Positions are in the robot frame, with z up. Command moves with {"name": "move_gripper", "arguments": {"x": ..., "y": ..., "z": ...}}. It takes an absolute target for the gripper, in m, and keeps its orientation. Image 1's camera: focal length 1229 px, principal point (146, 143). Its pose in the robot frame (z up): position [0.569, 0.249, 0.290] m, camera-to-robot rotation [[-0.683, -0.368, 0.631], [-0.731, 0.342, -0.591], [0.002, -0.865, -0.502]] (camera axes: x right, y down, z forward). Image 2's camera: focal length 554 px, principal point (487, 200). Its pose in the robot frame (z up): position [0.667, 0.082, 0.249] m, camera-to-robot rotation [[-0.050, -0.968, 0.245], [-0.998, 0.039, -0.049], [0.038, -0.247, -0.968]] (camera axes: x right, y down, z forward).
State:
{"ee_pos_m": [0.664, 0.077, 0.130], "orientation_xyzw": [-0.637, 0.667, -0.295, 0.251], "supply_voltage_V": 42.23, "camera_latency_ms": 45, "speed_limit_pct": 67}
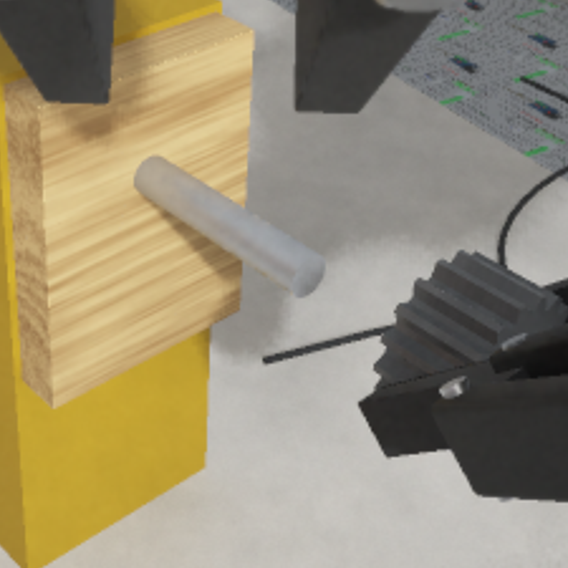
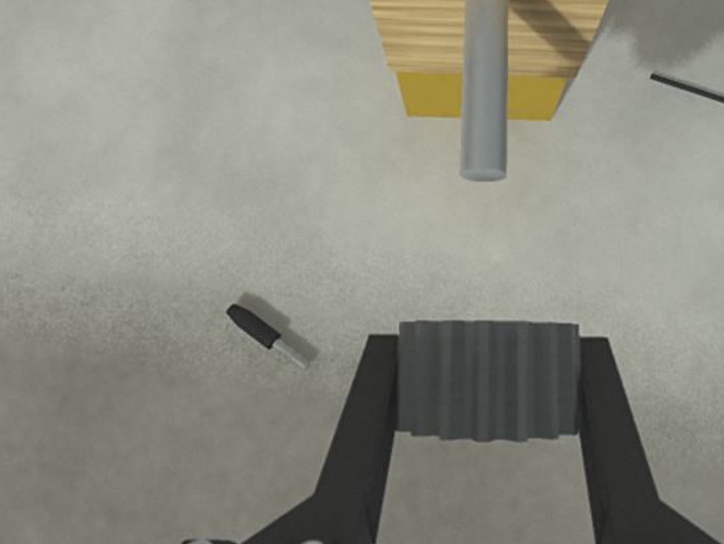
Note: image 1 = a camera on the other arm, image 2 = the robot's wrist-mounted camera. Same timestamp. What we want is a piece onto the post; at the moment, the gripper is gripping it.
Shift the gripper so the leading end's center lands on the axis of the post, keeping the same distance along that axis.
{"name": "move_gripper", "arguments": {"x": 0.664, "y": 0.079, "z": 0.126}}
